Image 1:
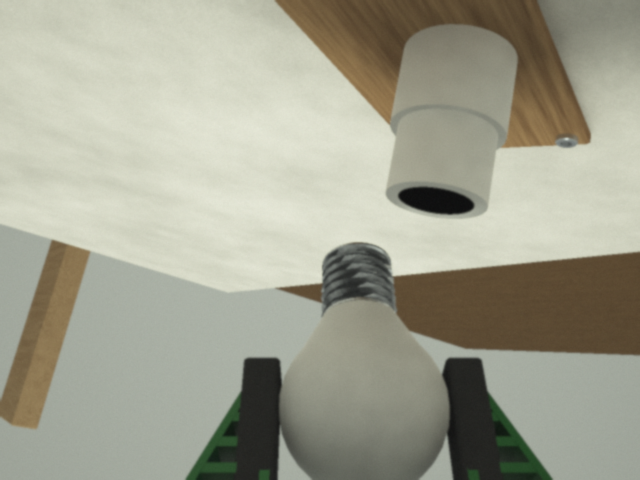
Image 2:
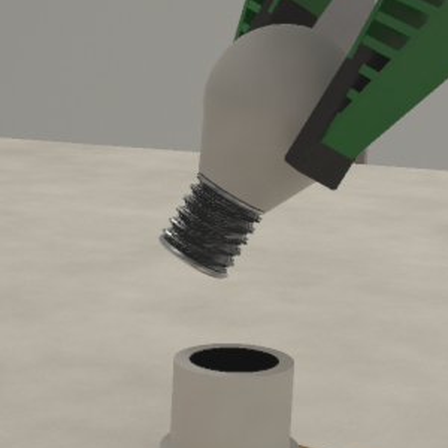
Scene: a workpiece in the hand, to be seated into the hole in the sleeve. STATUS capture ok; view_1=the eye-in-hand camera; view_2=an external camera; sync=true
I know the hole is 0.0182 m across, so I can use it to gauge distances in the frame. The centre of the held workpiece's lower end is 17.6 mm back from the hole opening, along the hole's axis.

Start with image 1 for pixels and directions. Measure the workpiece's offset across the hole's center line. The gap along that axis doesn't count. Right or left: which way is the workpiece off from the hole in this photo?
It's off to the left.
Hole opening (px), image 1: (435, 201)
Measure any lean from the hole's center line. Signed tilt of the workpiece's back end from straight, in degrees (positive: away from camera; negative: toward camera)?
-26°
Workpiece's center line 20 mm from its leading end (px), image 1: (359, 334)
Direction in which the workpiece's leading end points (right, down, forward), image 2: [-0.53, 0.85, 0.05]
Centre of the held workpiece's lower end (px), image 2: (191, 259)
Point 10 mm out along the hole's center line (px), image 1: (429, 241)
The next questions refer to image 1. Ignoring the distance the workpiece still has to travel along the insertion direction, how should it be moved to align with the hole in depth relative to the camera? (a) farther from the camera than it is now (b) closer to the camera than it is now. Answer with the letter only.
b
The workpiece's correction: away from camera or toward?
Toward the camera.
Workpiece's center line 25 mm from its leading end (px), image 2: (253, 157)
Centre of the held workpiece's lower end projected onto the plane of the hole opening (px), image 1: (369, 194)
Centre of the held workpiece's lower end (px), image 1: (356, 263)
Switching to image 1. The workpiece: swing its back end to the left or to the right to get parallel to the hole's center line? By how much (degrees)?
12° left
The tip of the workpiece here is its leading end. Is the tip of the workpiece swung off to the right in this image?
No.
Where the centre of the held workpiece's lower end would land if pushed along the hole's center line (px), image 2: (187, 340)
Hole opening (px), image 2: (234, 359)
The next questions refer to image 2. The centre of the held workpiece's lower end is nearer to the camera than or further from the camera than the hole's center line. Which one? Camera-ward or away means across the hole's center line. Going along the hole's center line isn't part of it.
Further
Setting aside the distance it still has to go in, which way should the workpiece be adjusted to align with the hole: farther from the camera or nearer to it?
Nearer
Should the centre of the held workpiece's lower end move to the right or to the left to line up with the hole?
Right
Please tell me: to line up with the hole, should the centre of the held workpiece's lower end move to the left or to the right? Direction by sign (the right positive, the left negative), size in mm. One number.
9.8
